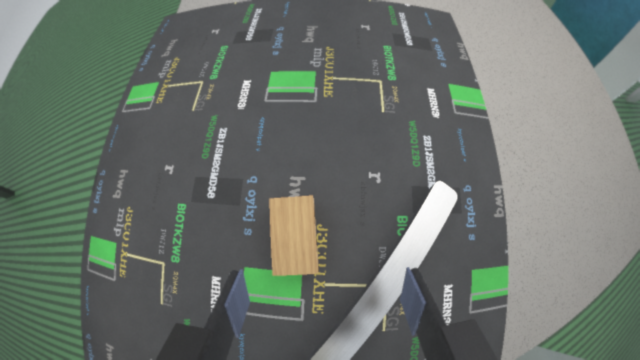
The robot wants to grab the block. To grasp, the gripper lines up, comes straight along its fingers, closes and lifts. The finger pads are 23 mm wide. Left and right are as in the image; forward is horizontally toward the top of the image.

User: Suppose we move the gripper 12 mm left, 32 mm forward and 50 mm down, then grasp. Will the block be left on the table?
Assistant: No

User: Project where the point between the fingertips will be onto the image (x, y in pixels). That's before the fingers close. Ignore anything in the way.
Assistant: [307, 235]

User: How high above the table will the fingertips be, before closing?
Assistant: 16 mm
